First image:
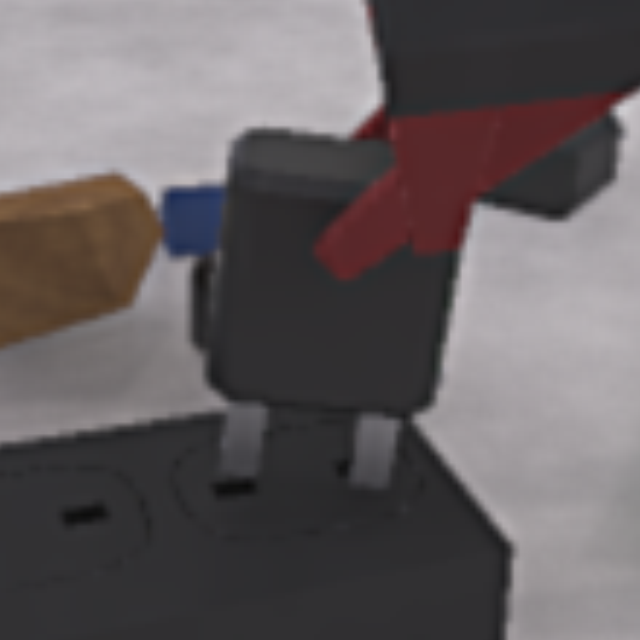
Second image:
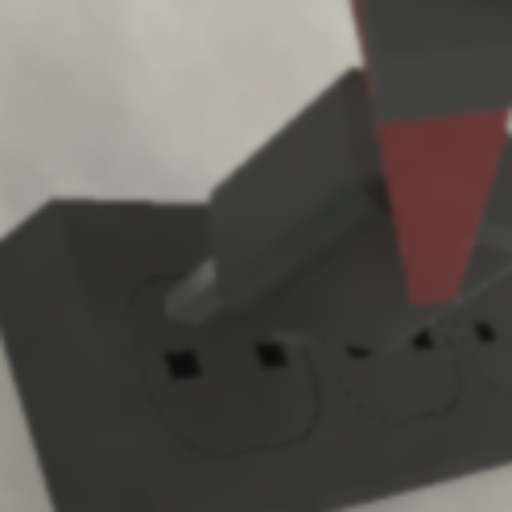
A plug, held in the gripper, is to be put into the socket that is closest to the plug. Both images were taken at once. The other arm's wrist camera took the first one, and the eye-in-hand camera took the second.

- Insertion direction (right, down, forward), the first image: [-0.06, 0.92, 0.38]
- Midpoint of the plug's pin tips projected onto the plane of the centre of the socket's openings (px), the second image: (222, 331)
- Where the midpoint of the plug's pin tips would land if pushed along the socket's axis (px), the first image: (302, 493)
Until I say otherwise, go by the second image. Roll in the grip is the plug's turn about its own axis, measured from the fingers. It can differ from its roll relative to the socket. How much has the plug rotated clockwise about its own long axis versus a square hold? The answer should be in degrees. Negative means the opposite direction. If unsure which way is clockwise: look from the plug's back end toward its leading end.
-0.3
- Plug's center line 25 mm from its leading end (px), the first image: (322, 346)
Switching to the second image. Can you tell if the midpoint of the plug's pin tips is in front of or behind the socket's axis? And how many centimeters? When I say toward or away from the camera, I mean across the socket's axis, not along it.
0.24 cm behind
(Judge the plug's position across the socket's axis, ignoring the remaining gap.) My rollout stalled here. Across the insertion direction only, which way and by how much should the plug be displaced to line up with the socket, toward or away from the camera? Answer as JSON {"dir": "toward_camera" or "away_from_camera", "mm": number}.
{"dir": "toward_camera", "mm": 2.4}
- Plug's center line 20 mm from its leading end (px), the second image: (302, 271)
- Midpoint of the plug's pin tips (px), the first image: (302, 477)
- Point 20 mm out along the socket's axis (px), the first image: (299, 375)
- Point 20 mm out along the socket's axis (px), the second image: (307, 310)
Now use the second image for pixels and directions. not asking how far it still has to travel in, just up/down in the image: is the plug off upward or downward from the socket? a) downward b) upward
b
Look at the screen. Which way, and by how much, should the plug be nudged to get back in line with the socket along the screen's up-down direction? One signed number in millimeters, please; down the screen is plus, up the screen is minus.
+4.8 mm
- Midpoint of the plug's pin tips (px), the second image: (233, 324)
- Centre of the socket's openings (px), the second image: (229, 359)
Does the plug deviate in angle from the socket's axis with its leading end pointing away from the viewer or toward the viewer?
Away
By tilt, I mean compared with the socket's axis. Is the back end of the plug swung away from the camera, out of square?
No
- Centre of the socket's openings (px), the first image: (296, 477)
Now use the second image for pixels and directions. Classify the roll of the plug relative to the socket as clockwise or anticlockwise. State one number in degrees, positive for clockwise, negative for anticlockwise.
17.7
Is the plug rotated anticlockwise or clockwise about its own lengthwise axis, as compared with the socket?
Clockwise
